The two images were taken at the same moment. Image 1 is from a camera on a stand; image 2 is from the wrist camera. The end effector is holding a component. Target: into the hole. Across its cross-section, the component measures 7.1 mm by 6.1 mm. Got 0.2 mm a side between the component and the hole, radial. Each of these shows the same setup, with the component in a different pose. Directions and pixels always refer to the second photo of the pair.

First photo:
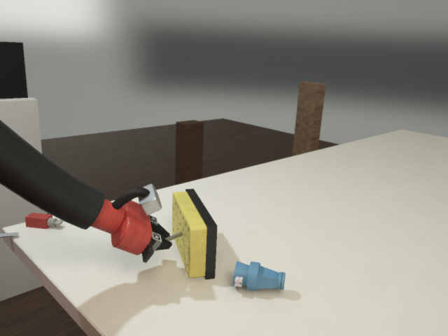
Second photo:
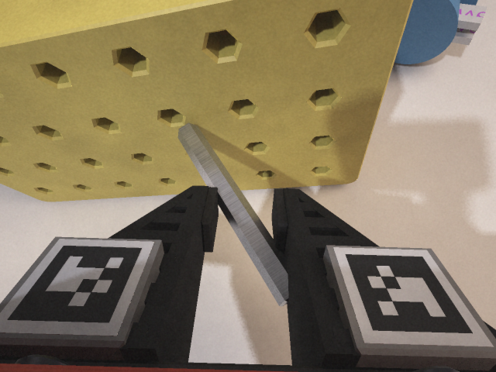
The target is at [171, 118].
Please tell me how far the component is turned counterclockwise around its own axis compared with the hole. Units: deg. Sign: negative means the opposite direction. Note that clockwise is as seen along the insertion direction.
-1
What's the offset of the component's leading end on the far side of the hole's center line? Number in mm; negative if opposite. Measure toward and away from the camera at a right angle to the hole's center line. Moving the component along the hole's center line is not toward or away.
+1.5
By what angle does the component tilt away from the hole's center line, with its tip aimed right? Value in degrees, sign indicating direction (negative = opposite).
-28
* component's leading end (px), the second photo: [187, 130]
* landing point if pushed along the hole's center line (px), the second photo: [187, 124]

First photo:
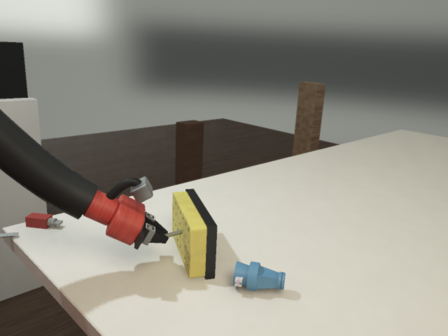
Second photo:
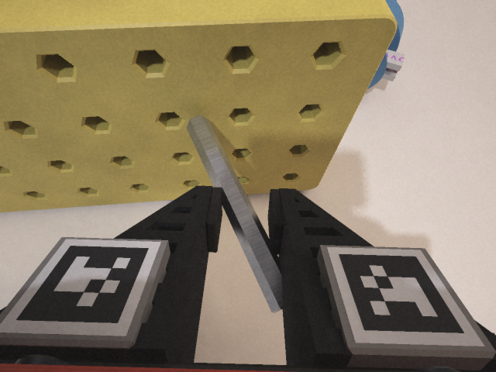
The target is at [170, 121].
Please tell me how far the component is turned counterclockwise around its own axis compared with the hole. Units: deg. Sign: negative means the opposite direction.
+2
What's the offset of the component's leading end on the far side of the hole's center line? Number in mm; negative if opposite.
-3.9
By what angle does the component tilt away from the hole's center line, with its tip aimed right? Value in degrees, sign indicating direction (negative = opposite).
-20
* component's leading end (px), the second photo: [196, 122]
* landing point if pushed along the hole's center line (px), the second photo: [196, 115]

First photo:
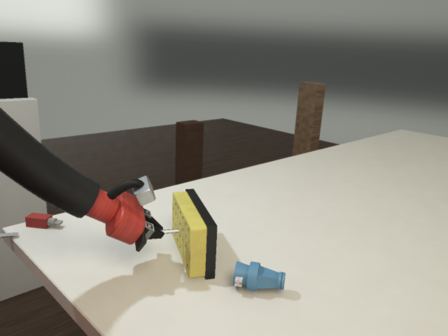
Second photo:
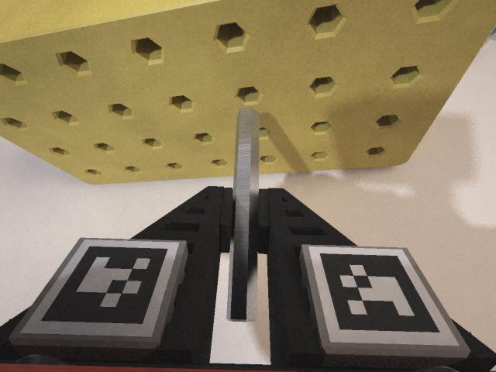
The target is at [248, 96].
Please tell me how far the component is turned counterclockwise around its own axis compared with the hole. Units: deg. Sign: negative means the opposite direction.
0
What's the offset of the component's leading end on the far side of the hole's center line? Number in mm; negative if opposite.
0.0
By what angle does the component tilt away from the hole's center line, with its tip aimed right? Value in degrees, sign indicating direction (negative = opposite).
0
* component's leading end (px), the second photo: [248, 113]
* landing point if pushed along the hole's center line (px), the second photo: [248, 96]

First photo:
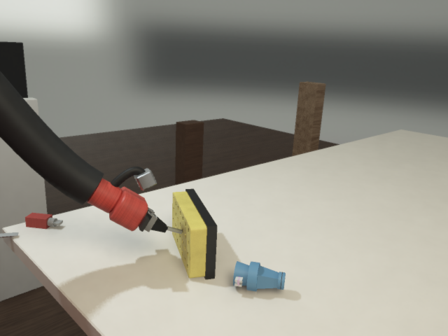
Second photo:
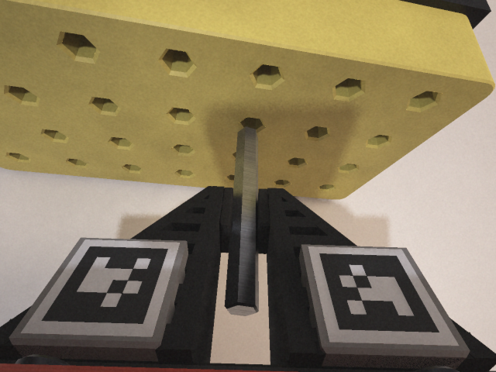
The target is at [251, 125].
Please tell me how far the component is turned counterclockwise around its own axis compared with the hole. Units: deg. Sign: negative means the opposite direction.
-7
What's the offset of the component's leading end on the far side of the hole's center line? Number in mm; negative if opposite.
+3.3
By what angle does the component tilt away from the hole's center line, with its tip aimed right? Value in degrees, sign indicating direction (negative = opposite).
0
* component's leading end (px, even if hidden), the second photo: [247, 134]
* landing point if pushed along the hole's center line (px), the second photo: [247, 131]
